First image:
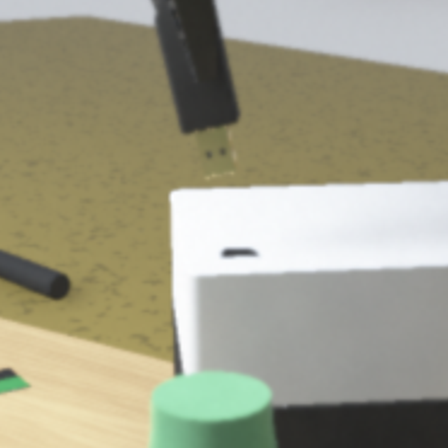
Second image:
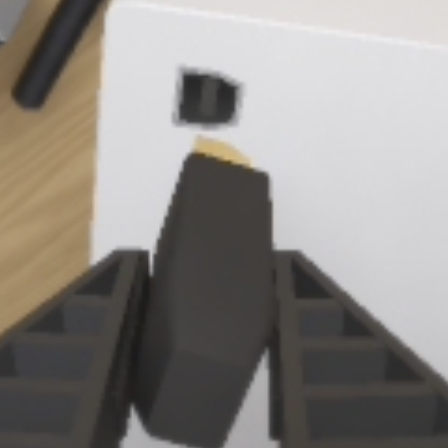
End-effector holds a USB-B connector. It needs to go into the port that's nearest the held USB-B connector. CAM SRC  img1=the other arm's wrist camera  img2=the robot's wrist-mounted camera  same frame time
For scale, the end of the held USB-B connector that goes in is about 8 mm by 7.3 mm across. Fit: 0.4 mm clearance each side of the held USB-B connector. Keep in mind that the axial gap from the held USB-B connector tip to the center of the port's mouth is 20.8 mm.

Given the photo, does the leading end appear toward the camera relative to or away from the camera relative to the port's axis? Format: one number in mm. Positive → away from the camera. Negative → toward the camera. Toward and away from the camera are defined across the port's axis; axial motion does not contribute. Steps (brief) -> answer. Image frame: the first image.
The first image: leading end at (222, 171), port at (238, 252)
The second image: leading end at (215, 168), port at (208, 100)
Let g be the gap along the axis, d the offset away from the first image's camera, and s the offset to the right in the first image
s ≈ -4.1 mm
In the first image it looks 20.4 mm out along the axis: 0.96 g + 0.28 d = 20.4
In the second image it looks 2.0 mm across the axis (right is positive): 1.0 d - 0.09 s = 2.0
Solving: g = 20.8 mm, d = 1.6 mm
=> 1.6

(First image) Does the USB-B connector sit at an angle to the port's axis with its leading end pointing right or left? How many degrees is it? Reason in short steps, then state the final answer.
Leading end at (222, 171)
20 mm back along its center line: (204, 94)
If it were straight, that would be at (221, 92)
The difference has a component of 17.2 px left
At about 4.03 px/mm, that's 17.2 / 4.03 = 4.3 mm
Its rear end leans asin(4.3 / 20) = 12° that way, so its leading end points right
=> right, 12°

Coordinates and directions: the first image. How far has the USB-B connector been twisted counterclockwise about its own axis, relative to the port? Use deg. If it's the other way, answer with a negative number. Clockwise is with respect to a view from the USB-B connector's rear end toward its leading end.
-10

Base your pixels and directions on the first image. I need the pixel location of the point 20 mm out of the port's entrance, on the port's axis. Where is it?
(238, 176)

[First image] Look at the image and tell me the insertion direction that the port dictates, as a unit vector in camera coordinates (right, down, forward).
[0.02, 0.95, 0.30]

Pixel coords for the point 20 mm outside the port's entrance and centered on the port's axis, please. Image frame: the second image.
(196, 186)

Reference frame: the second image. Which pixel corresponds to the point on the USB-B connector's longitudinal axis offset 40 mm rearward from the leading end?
(200, 361)

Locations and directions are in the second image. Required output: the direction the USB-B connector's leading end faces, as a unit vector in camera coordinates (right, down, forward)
[-0.01, -0.31, 0.95]

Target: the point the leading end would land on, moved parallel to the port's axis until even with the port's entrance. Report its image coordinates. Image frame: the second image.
(225, 80)

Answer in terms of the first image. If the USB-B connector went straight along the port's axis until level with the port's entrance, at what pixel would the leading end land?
(223, 251)
